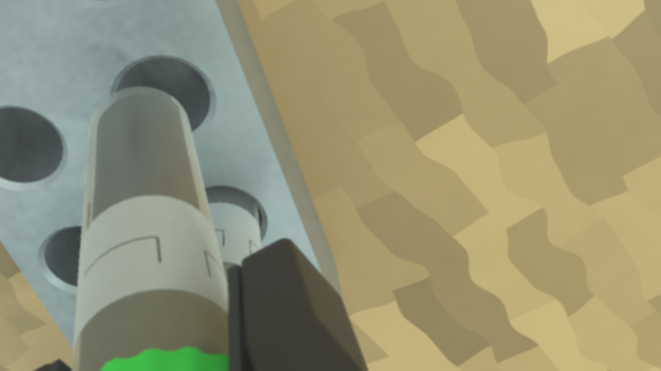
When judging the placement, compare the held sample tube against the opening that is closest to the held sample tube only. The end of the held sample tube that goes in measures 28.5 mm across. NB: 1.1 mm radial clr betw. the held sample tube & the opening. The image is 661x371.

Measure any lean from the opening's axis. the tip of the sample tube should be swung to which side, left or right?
right
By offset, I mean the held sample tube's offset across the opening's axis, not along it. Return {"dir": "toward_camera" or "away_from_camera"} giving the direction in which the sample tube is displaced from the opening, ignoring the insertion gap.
{"dir": "toward_camera"}
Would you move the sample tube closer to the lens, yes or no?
No
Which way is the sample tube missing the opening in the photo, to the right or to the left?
It's missing it to the left.
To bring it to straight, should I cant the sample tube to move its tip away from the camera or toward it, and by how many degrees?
Tip toward the camera, 6.9°
